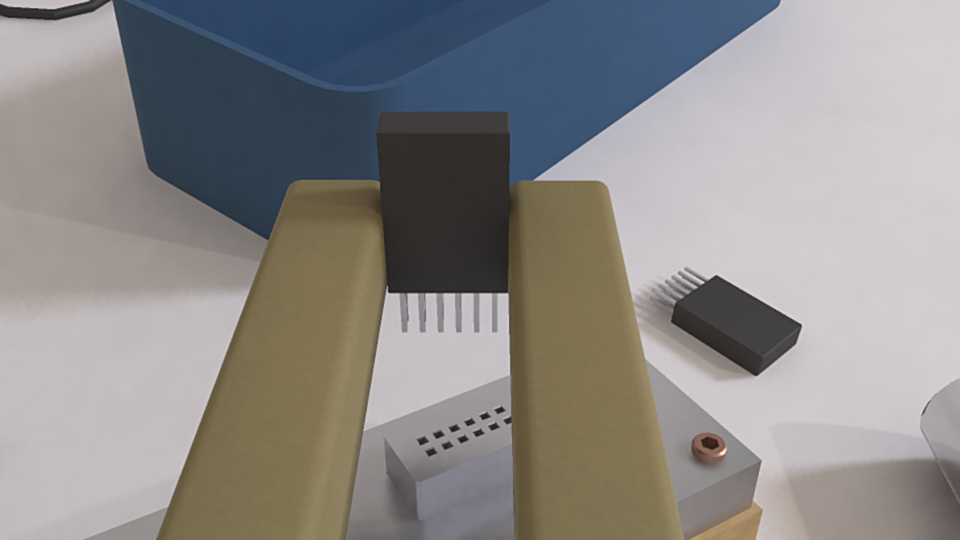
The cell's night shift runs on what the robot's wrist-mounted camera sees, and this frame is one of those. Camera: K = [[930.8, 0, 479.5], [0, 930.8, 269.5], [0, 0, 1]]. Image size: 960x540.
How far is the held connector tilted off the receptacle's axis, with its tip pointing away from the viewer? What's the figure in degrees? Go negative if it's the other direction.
0
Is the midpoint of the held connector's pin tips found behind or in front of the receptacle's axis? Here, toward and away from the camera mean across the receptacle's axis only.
Behind
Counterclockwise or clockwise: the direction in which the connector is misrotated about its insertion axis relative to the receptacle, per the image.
clockwise
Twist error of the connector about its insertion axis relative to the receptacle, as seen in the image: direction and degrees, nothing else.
clockwise 31°
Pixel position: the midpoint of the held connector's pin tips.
x=450, y=325
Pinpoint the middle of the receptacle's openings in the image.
x=466, y=430
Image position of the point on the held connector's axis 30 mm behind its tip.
x=444, y=133
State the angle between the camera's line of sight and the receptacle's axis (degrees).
46°
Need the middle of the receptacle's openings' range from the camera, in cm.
13.5 cm
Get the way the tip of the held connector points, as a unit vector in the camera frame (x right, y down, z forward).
[0.01, 0.83, 0.56]
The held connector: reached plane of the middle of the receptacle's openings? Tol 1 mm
No
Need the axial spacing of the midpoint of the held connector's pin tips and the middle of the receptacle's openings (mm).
13 mm
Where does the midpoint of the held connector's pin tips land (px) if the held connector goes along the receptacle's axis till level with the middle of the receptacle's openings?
x=451, y=393
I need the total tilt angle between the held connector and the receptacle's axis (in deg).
0°
